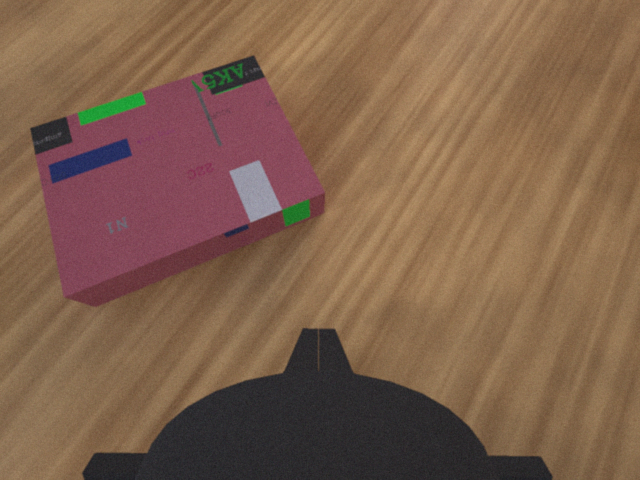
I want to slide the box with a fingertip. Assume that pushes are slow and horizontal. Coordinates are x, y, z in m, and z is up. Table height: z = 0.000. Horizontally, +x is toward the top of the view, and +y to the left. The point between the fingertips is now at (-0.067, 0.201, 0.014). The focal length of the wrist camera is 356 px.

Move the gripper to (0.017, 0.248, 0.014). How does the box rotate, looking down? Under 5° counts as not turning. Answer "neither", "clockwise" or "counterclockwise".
counterclockwise
